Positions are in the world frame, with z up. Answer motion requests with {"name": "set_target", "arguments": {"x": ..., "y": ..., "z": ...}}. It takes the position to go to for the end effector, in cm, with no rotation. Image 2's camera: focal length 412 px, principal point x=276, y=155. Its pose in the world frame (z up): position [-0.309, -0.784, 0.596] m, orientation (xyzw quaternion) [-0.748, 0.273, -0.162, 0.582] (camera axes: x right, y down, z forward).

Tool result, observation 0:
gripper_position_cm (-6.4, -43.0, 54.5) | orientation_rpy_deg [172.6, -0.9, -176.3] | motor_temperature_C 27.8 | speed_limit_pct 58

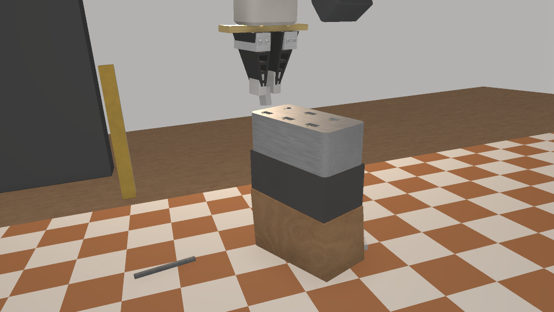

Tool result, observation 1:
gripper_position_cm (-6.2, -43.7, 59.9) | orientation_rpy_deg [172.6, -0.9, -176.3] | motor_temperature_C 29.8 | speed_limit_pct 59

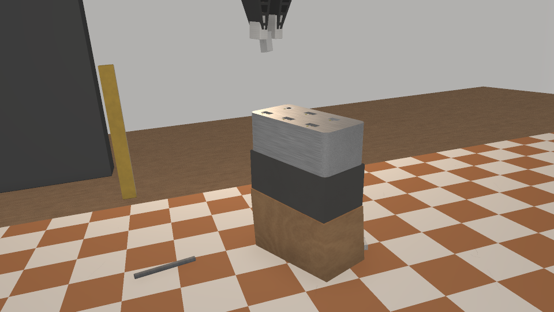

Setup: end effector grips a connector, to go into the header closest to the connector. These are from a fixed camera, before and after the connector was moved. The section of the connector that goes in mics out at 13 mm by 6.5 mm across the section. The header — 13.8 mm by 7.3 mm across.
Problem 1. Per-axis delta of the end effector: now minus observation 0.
(0.2, -0.7, 5.4)
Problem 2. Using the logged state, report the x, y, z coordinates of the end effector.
(-6.2, -43.7, 59.9)
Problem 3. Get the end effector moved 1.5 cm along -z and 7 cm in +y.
{"name": "set_target", "arguments": {"x": -6.2, "y": -36.7, "z": 58.4}}
